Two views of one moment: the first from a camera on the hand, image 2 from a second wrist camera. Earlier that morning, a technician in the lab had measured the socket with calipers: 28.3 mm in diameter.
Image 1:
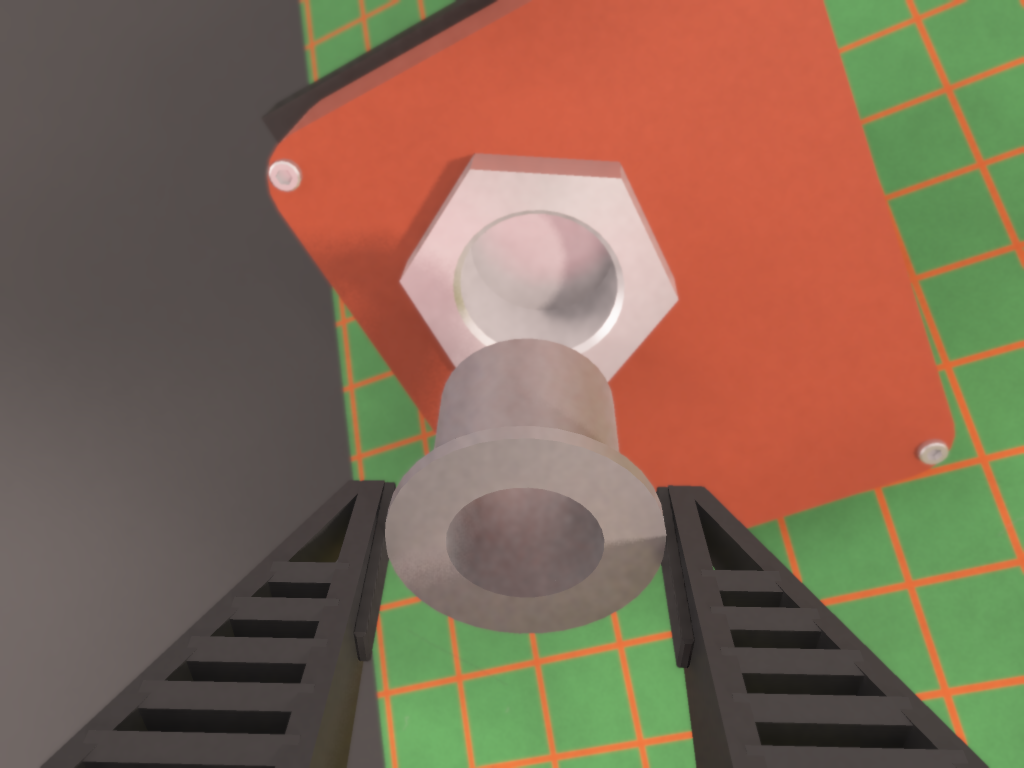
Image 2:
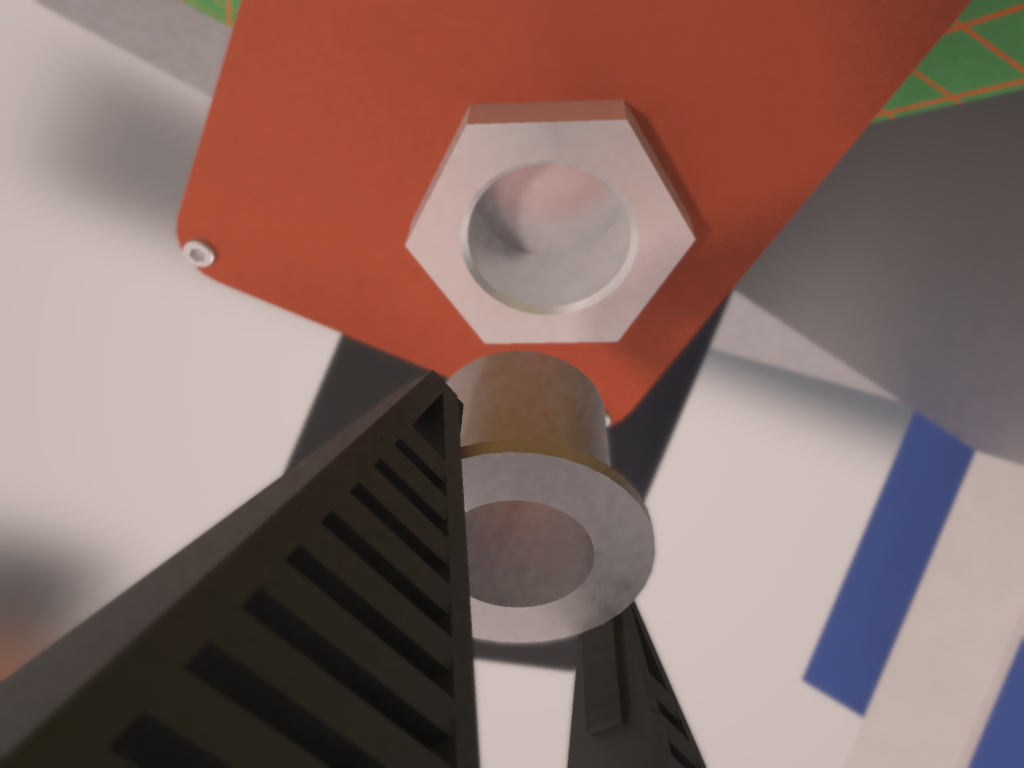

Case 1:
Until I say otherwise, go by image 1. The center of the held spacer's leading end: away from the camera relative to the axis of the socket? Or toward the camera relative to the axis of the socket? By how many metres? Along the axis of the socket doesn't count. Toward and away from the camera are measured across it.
toward, 0.0044 m

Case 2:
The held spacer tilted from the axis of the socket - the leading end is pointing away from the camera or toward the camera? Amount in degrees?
toward, 2.5°

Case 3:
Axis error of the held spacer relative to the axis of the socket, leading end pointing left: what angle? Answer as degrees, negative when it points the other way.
2.7
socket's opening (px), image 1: (538, 290)
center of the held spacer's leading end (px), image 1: (527, 410)
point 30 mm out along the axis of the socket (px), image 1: (529, 383)
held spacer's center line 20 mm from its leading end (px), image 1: (525, 517)
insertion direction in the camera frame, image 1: [0.07, -0.56, 0.83]
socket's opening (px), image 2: (548, 242)
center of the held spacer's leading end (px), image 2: (519, 421)
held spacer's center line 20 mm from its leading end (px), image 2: (516, 528)
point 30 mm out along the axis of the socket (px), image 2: (548, 349)
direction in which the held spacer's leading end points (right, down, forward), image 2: [0.02, -0.60, 0.80]
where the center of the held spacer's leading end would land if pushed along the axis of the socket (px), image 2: (527, 254)
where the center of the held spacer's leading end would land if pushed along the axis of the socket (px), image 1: (539, 268)
